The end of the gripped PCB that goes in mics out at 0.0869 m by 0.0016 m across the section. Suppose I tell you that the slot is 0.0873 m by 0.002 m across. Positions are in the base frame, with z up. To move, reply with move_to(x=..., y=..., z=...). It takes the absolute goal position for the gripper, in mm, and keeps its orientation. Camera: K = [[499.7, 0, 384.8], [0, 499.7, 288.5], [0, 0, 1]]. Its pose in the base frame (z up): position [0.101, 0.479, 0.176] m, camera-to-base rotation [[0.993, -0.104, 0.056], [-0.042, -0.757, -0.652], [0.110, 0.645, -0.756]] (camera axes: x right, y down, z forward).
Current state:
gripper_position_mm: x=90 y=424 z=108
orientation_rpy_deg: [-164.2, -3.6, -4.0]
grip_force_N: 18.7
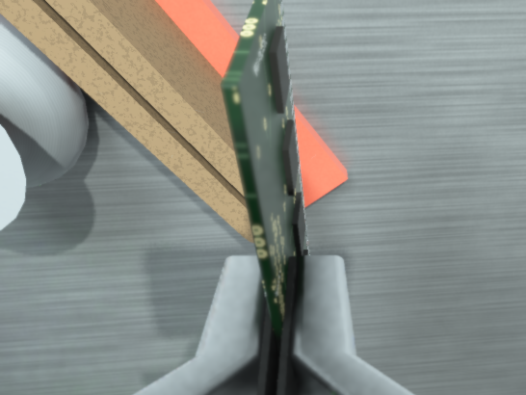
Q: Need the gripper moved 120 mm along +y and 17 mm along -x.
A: move_to(x=73, y=544, z=108)
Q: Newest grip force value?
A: 18.7 N
